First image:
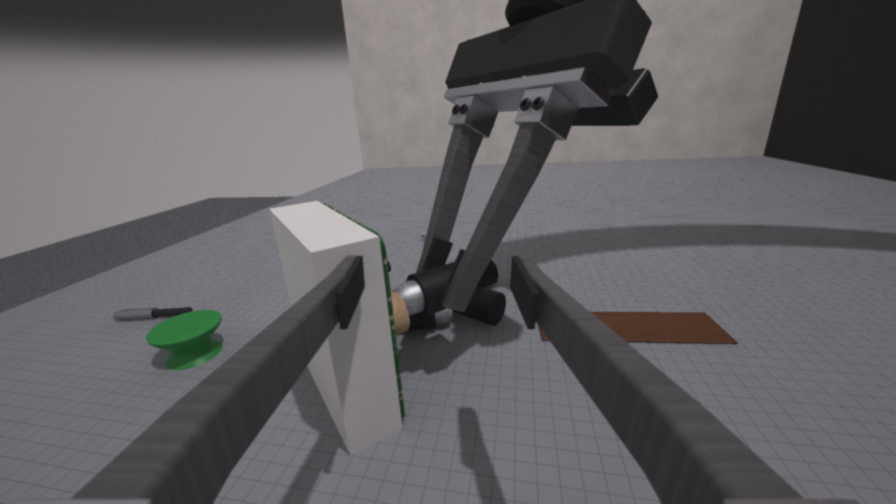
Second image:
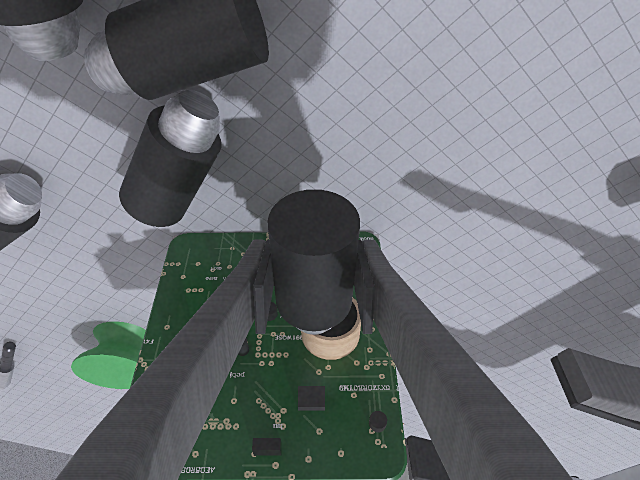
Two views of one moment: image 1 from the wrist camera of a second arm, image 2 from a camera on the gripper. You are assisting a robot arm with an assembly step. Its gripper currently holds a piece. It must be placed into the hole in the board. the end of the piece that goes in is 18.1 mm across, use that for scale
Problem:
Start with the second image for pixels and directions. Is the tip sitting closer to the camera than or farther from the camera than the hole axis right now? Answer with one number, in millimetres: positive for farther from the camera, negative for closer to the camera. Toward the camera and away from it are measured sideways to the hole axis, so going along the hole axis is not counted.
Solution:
-3
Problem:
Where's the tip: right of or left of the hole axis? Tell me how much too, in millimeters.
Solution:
left, 6 mm
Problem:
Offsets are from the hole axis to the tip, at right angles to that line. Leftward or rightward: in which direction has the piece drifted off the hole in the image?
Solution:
Leftward
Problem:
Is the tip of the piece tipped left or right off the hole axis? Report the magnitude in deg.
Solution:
left, 1°
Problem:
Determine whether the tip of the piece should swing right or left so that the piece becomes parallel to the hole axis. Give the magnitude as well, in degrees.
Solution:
right, 1°
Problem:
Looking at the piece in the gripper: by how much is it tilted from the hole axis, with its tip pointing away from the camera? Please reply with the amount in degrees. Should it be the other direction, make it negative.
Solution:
-1
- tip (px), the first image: (396, 302)
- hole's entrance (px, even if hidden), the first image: (400, 311)
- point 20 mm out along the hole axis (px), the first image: (432, 299)
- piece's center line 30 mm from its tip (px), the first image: (443, 287)
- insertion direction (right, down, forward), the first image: [-0.84, 0.24, -0.48]
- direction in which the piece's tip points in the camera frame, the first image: [-0.85, 0.22, -0.47]
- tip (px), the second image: (313, 318)
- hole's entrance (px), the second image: (330, 313)
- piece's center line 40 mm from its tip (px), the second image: (313, 240)
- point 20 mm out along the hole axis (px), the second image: (331, 279)
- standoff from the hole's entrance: 1 mm
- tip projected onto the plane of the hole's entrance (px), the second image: (314, 319)
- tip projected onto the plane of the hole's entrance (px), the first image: (394, 302)
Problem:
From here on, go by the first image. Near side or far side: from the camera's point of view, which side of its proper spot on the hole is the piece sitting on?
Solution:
Far side
